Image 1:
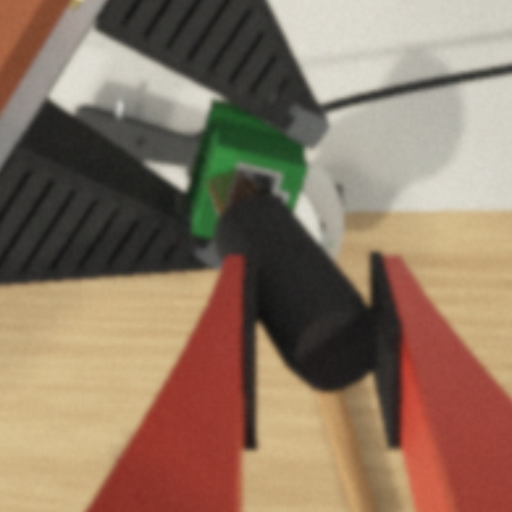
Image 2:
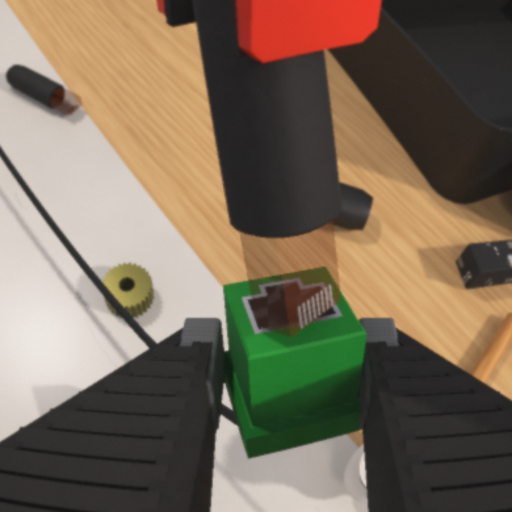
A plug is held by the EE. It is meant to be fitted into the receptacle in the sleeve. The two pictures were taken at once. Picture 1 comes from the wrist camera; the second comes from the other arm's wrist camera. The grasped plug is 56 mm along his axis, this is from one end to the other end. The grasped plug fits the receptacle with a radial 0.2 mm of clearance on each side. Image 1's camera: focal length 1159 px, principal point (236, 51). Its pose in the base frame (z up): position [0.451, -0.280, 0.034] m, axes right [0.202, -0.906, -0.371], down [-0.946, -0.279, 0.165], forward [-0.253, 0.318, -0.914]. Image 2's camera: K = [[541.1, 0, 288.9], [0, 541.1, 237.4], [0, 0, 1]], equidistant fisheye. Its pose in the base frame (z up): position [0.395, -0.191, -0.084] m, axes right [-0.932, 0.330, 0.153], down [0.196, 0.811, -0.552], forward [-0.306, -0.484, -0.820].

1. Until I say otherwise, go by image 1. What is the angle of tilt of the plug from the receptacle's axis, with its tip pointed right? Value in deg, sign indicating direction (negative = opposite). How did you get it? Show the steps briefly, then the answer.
Tip at (231, 201)
50 mm back along its center line: (324, 331)
If it were straight, that would be at (237, 339)
The difference has a component of 87.9 px right
At about 7.09 px/mm, that's 87.9 / 7.09 = 12.4 mm
Its back end leans asin(12.4 / 50) = 14° that way, so its tip points left
Answer: -14
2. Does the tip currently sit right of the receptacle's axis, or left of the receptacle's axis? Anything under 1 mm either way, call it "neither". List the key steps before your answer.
Tip at (231, 201), receptacle at (250, 201)
Gap along the axis ≈ 1.6 mm
Pushed straight in, it lands at (231, 198)
Its miss has a component of 18.7 px left
Scale that way ≈ 5.45 px/mm
Offset = 18.7 / 5.45 = 3.4 mm
Answer: Left
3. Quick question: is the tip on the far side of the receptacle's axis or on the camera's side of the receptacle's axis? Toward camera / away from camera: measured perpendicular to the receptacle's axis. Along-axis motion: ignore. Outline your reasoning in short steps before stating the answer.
Image 1: tip at (231, 201), receptacle at (250, 201)
Image 2: tip at (300, 313), receptacle at (291, 306)
Let g be the gap along the axis, d the offset away from image 1's camera, and s the offset to the right in image 1
s ≈ -3.4 mm
In image 1 it looks -0.4 mm out along the axis: 0.39 g + 0.92 d + 0.02 s = -0.4
In image 2 it looks -1.0 mm out along the axis: 0.75 g + 0.4 d + 0.53 s = -1.0
Solving: g = 1.6 mm, d = -1.1 mm
Answer: Camera's side
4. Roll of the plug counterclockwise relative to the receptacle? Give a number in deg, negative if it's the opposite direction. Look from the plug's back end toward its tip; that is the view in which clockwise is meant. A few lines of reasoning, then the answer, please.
Across its tip, its midline runs from (208, 210) to (253, 192)
Matched to the receptacle, that would run from (208, 197) to (253, 205)
So it's rolled about 33° counterclockwise
Answer: 33
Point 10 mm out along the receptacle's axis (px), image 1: (252, 223)
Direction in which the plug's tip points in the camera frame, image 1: [-0.27, -0.25, 0.93]
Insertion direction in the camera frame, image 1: [-0.02, -0.26, 0.96]
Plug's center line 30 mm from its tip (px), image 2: (270, 108)
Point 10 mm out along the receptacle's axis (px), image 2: (291, 253)
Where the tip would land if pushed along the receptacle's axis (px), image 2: (299, 321)
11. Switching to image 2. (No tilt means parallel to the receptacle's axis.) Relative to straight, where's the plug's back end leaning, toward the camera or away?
It's leaning away from the camera.
